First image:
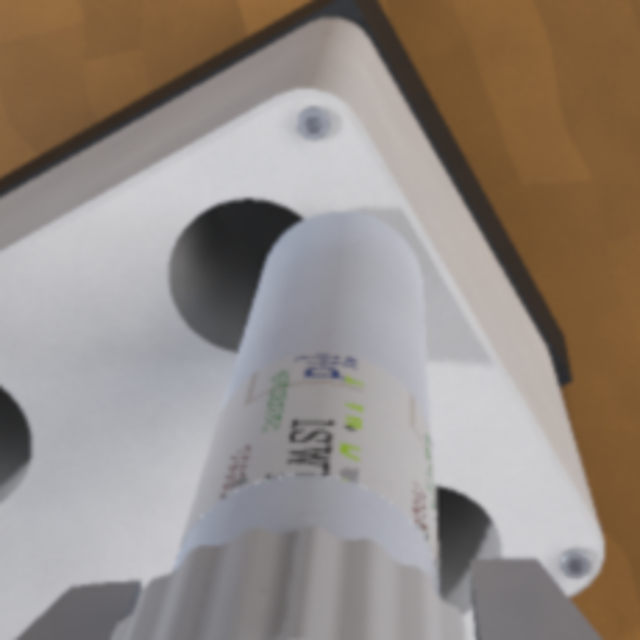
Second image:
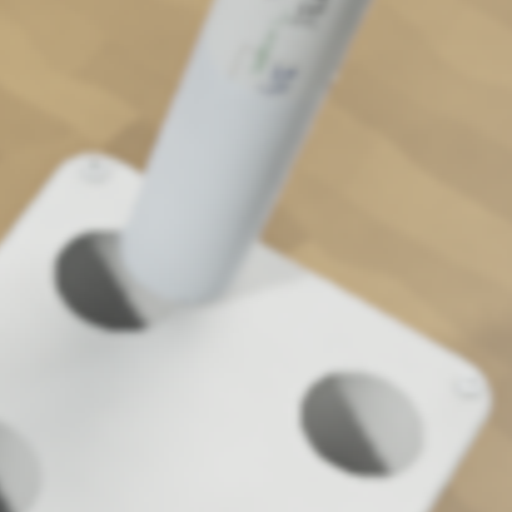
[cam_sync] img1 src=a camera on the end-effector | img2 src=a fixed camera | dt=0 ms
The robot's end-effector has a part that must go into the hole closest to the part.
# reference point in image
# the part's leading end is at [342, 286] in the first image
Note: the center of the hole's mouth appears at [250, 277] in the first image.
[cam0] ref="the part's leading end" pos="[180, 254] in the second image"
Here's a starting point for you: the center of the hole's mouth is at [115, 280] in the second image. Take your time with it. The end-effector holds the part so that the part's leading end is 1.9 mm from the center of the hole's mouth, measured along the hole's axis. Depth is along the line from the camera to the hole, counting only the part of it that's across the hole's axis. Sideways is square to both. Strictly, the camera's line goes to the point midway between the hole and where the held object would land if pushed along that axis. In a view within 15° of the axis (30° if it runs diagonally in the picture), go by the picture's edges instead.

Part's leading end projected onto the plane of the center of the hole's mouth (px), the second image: [177, 260]
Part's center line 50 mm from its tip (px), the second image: [263, 66]
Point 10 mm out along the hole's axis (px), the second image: [129, 245]
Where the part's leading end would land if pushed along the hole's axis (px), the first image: [343, 282]
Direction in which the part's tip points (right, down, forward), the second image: [-0.12, 0.47, 0.87]
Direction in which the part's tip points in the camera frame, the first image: [-0.03, -0.25, 0.97]
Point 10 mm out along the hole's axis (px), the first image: [243, 300]
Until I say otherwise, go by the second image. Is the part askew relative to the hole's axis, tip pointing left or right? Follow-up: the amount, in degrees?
0.0°
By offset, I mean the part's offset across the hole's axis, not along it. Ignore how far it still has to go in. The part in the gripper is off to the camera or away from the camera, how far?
Away from the camera, 9.5 mm.
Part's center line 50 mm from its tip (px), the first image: [325, 433]
